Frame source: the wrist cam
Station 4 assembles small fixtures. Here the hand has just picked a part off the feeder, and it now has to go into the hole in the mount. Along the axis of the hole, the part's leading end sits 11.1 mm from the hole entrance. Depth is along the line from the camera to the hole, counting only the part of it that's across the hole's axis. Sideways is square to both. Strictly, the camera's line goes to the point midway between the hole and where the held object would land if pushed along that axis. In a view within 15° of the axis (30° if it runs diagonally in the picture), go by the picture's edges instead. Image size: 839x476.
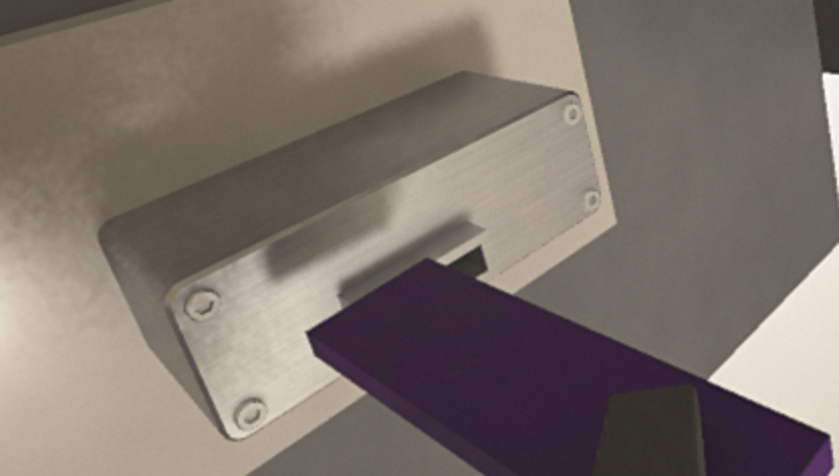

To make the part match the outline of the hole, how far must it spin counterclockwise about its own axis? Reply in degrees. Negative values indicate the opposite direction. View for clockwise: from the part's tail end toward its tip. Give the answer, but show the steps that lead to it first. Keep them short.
Across its tip, its midline runs from (309, 343) to (430, 267)
Matched to the hole, that would run from (309, 343) to (430, 267)
So it's rolled about 0°
=> 0
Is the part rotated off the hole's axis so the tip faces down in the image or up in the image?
down
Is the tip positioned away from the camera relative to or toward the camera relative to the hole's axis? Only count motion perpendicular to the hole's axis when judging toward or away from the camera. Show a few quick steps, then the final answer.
Tip at (373, 303), hole at (433, 289)
Gap along the axis ≈ 11.1 mm
Pushed straight in, it lands at (346, 286)
Its miss has a component of 73.5 px toward the camera
Scale that way ≈ 3.95 px/mm
Offset = 73.5 / 3.95 = 18.6 mm
=> toward
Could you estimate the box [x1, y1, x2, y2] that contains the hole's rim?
[371, 244, 488, 338]
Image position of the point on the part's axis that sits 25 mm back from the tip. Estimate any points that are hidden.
(448, 345)
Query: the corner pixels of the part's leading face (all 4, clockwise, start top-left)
(304, 331), (426, 256), (433, 278), (313, 355)
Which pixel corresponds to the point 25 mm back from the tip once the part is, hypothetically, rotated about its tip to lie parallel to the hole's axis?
(443, 348)
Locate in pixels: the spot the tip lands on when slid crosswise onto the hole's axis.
(461, 304)
